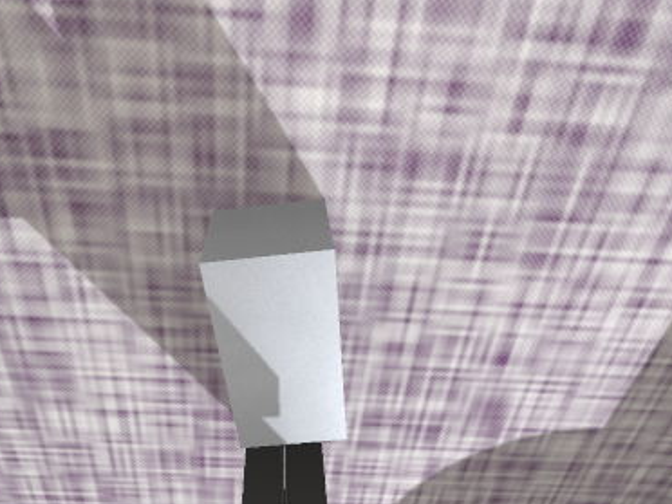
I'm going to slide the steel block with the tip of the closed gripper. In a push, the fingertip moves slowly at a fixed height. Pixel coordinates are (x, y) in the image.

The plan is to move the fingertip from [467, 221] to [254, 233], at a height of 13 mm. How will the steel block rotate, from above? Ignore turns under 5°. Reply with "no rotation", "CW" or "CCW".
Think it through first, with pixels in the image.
In the image, it goes mostly left.
The center of mass is at [281, 327].
The push's line passes above the center of mass.
Pushing left, above the center of mass, turns it counterclockwise.
Answer: CCW
